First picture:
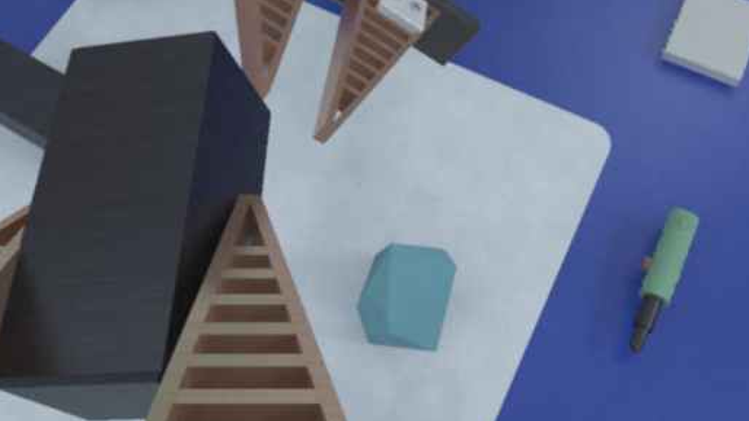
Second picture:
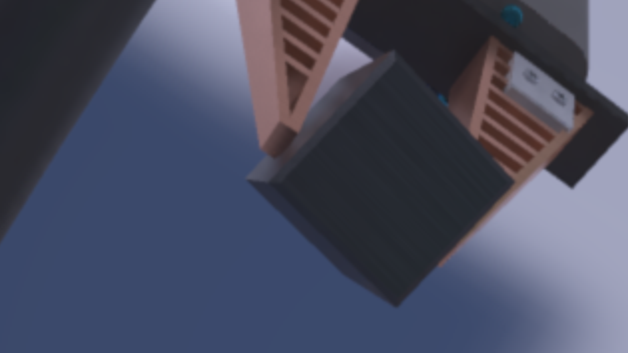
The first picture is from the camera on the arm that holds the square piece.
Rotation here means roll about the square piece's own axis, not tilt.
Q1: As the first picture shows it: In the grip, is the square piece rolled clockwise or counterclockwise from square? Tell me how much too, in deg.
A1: 12° counterclockwise
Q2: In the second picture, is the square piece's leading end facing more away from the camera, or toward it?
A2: Toward
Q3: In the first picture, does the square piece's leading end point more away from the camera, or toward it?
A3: Away
